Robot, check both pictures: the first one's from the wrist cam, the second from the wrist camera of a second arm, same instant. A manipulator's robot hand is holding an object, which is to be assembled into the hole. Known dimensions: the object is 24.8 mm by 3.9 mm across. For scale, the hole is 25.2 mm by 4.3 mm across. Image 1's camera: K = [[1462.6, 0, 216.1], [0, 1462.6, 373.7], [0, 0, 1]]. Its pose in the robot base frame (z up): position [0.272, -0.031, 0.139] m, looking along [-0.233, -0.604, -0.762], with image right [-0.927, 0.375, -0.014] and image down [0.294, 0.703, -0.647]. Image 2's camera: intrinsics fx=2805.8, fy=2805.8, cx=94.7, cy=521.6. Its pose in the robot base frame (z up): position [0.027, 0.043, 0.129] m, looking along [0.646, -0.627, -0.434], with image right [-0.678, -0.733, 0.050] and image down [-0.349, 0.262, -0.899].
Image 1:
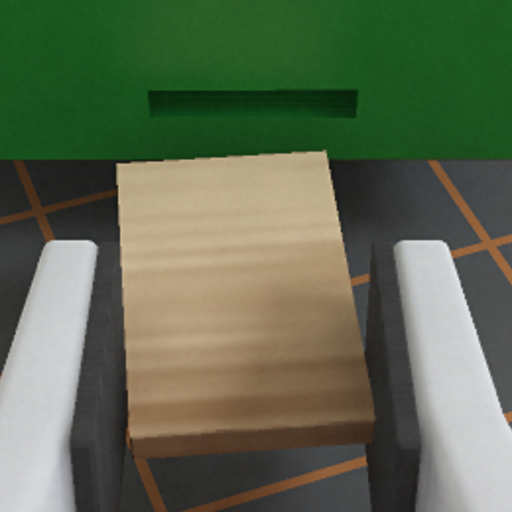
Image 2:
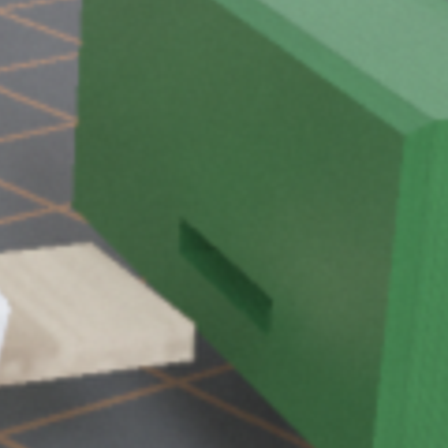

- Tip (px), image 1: [221, 168]
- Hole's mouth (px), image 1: [252, 104]
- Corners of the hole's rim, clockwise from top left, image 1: [147, 90], [358, 89], [356, 117], [149, 118]
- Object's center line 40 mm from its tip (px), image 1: [252, 431]
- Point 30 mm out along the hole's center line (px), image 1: [253, 283]
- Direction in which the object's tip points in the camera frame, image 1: [-0.08, -0.76, 0.65]
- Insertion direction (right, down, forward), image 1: [0.01, -0.76, 0.65]
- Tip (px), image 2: [141, 299]
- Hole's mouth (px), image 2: [223, 274]
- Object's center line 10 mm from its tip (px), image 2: [55, 310]
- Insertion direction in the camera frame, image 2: [0.94, -0.11, 0.33]
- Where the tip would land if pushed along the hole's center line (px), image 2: [207, 293]
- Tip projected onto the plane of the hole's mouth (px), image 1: [222, 127]
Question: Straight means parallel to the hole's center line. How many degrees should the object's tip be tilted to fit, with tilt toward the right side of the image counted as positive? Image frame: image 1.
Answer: 5°
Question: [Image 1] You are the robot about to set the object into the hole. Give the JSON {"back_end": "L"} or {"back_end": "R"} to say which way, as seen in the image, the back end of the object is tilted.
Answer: {"back_end": "R"}
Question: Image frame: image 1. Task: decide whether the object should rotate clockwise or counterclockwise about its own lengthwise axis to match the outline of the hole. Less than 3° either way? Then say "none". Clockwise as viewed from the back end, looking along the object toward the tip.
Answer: none
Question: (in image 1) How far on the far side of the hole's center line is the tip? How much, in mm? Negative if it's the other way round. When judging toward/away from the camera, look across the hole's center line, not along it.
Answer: +3.6
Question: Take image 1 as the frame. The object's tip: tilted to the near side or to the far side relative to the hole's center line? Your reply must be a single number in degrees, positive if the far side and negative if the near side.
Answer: 0
